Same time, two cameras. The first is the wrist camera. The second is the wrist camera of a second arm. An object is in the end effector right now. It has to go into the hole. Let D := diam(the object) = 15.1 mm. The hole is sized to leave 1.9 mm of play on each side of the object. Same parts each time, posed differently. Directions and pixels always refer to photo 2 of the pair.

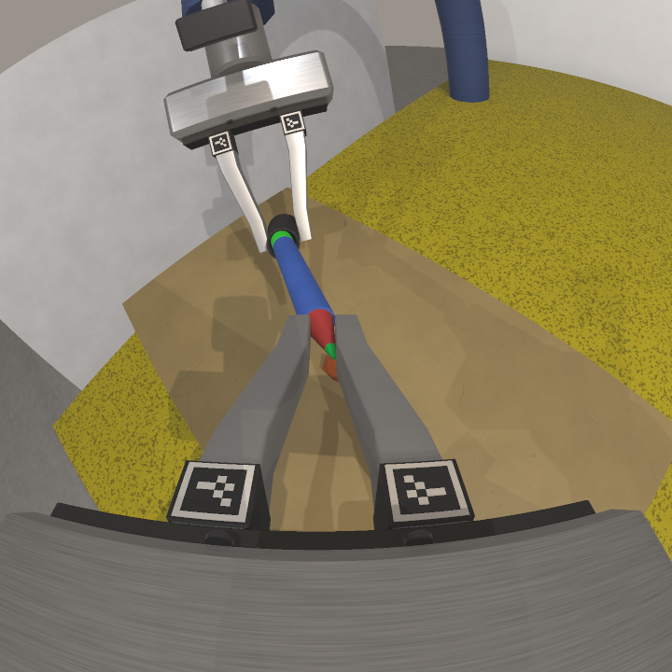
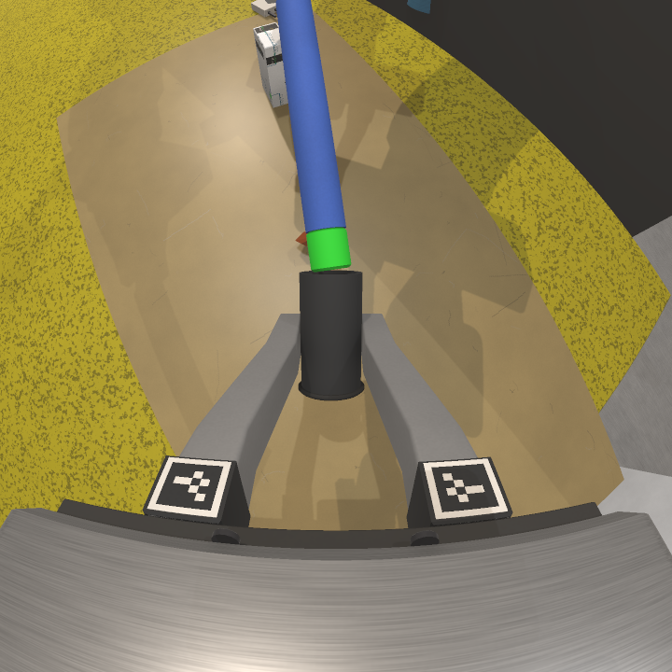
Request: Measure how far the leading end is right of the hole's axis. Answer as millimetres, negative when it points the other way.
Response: 0.3
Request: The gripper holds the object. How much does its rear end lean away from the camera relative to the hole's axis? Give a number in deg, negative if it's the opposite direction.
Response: 4
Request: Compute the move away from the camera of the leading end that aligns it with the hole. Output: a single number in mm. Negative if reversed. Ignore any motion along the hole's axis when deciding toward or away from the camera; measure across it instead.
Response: 3.2
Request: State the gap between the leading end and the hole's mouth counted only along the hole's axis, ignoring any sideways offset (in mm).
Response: 1.2

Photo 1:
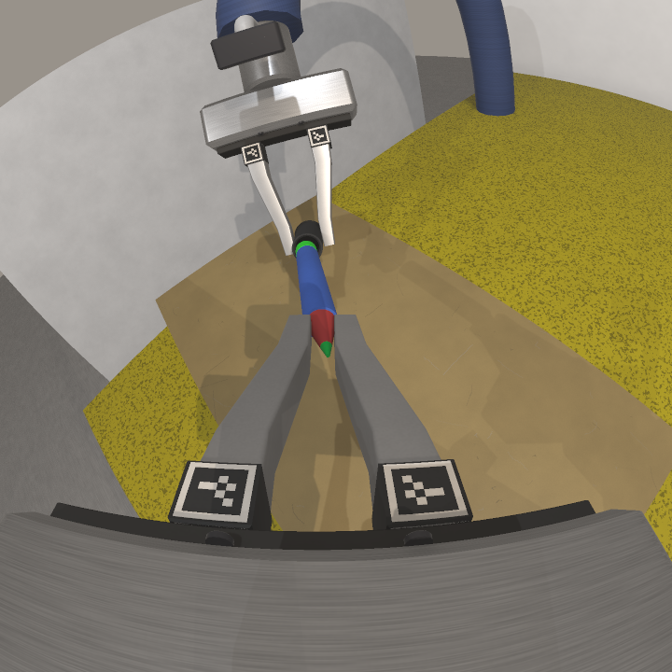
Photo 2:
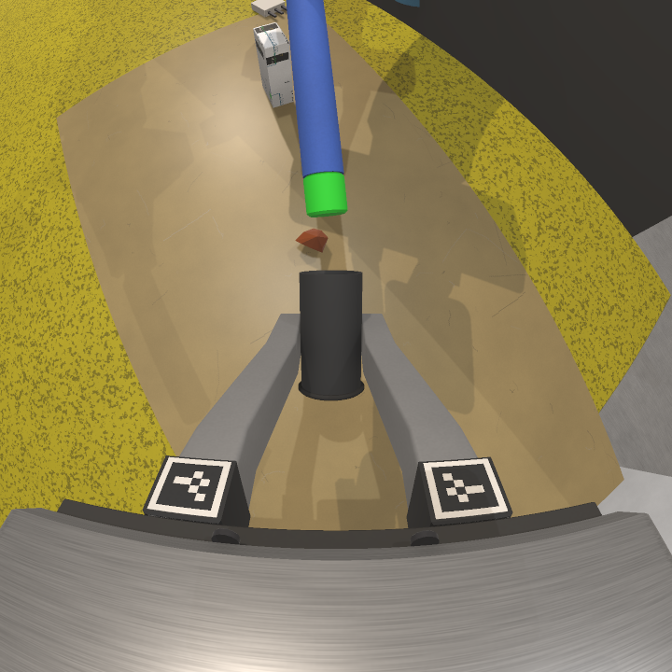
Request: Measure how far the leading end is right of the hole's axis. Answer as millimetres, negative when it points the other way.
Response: -1.2
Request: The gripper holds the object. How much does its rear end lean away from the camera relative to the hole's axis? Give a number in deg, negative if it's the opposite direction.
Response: 1
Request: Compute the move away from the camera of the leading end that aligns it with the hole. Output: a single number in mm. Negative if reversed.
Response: 3.9
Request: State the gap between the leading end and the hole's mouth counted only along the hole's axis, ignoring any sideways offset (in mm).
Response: 21.5

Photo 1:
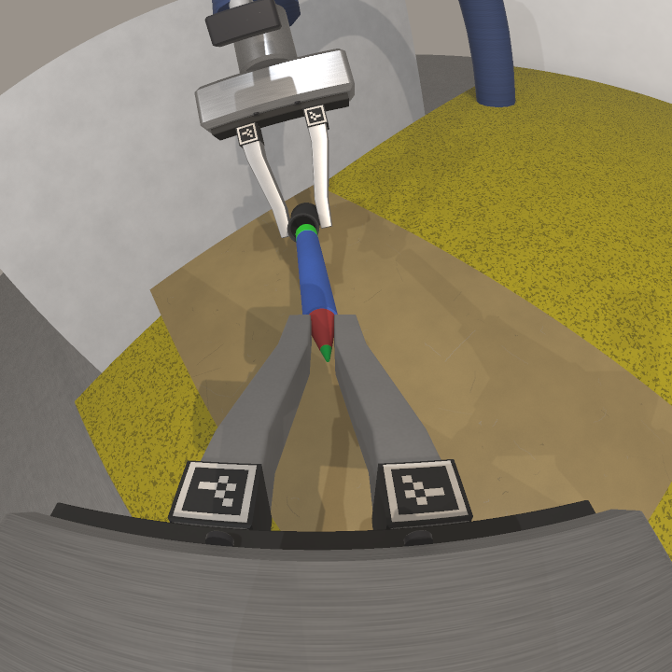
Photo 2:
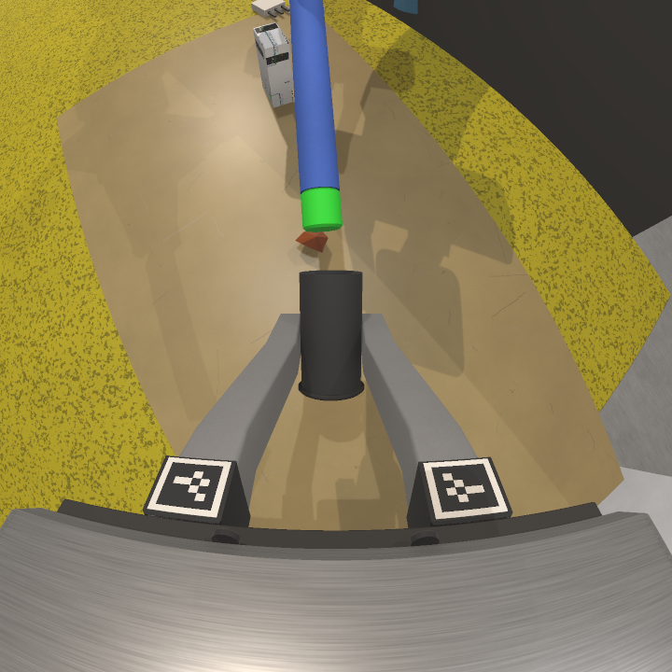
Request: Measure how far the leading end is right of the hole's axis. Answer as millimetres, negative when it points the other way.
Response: -3.0
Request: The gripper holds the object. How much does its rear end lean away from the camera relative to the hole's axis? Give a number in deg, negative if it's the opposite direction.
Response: 6
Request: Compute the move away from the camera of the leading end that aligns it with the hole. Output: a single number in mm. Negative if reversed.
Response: -1.0
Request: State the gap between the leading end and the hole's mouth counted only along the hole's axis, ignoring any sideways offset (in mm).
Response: 16.3
